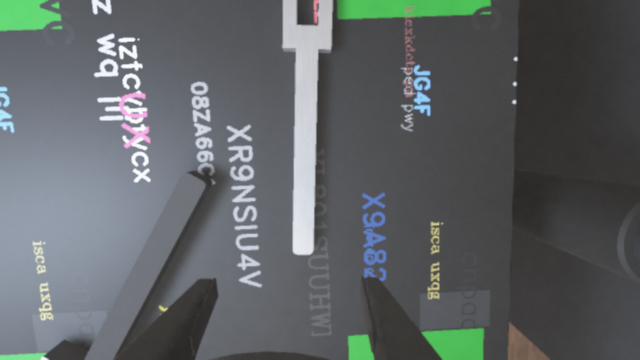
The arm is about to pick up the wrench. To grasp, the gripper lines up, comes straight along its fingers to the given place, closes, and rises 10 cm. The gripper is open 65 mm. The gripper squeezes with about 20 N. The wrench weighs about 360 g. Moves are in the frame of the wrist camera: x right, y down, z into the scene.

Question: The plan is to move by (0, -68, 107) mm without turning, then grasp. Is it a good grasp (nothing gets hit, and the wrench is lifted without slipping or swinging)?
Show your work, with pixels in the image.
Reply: Open fingertips: (261, 154) and (342, 155)
Their height above the table: 27 mm
Way in: clear.
Between the pads: nothing. They close 16 mm short of it.
Answer: No.

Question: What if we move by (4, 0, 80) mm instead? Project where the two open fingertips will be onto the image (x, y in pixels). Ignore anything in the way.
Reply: (259, 248) and (350, 247)

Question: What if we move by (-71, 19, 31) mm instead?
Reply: (107, 301) and (225, 299)
